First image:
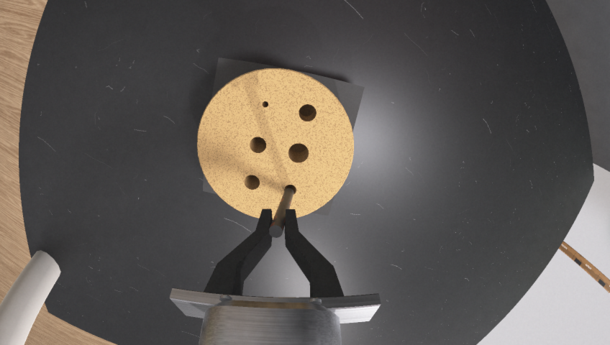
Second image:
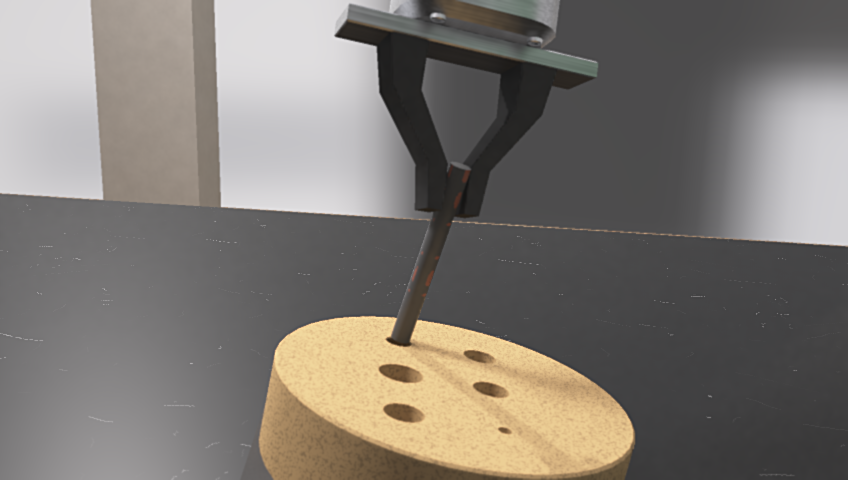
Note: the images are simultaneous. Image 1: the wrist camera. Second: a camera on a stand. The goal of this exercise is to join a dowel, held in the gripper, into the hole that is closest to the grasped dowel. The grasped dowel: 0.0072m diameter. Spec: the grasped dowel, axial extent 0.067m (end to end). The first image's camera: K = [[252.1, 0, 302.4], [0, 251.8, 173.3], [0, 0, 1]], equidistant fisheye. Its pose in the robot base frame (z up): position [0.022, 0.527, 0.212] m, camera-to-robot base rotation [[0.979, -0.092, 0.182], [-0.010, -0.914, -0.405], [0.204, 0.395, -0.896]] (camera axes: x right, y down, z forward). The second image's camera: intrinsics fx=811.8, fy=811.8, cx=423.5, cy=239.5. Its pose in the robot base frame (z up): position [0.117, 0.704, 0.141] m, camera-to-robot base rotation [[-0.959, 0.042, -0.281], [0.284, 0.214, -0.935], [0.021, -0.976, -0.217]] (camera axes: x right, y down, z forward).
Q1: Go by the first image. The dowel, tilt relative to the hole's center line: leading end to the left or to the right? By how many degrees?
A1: 5° right
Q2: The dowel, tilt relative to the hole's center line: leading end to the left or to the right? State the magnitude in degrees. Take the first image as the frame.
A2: 5° right
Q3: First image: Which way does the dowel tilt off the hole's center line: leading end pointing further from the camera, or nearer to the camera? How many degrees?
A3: 8° further
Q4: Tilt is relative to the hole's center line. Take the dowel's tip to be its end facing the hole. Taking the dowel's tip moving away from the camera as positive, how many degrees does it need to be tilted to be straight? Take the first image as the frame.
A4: -8°
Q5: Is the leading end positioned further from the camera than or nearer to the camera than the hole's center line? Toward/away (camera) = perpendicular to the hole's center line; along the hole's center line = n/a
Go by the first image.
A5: Further
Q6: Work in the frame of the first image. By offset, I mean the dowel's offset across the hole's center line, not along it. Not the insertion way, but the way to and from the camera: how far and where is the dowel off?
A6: 2.0 mm too far from the camera
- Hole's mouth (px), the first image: (290, 189)
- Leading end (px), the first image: (289, 192)
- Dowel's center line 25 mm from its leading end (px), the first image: (285, 203)
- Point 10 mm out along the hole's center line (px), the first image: (289, 195)
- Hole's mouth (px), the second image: (398, 341)
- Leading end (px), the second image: (400, 338)
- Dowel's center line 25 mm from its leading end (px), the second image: (422, 276)
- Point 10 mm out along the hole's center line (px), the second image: (404, 315)
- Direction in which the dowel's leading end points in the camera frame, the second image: [-0.31, 0.90, 0.31]
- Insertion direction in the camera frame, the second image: [-0.21, 0.96, 0.20]
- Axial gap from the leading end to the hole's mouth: 0.7 mm
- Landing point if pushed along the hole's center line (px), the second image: (400, 339)
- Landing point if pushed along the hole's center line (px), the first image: (289, 192)
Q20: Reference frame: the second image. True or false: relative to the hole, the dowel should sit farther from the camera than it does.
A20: False
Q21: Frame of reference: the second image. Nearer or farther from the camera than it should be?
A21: farther
